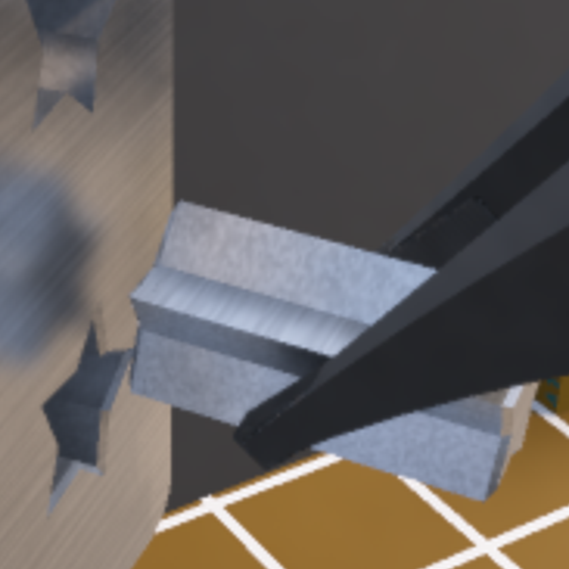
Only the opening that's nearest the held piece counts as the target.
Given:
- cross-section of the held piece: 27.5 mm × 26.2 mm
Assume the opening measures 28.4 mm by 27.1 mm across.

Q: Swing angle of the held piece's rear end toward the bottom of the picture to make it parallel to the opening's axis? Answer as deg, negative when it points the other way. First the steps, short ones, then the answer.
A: Leading end at [158, 295]
50 mm back along its center line: [501, 395]
If it were straight, that would be at [505, 377]
The difference has a component of 17.1 px toward the bottom of the picture
At about 7.58 px/mm, that's 17.1 / 7.58 = 2.3 mm
Its rear end leans asin(2.3 / 50) = 3° that way, so its leading end points toward the top of the picture
So: -3
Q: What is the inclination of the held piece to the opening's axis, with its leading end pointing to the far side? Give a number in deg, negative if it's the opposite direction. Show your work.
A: If it were straight, the held piece would be seen about 70° from end-on
It's seen about 72° from end-on
Its rear end leans 72 - 70 = 2° to the far side, so its leading end points to the near side
So: -2
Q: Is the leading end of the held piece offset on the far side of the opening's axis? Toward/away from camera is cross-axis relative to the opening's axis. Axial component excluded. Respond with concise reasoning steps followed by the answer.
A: Leading end at [158, 295], opening at [86, 409]
Gap along the axis ≈ 7.0 mm
Pushed straight in, it lands at [113, 284]
Its miss has a component of 4.8 px to the near side
Scale that way ≈ 2.54 px/mm
Offset = 4.8 / 2.54 = 1.9 mm
So: no
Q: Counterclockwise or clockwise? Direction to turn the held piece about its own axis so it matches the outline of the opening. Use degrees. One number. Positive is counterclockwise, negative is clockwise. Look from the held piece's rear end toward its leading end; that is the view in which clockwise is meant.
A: -5
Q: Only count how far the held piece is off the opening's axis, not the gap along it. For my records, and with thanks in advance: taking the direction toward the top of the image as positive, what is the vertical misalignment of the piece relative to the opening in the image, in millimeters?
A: +18.3 mm
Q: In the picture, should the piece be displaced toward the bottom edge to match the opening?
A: Yes
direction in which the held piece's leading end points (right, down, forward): [-0.91, -0.29, 0.31]
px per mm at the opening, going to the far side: 2.5
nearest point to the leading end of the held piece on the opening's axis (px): [131, 421]
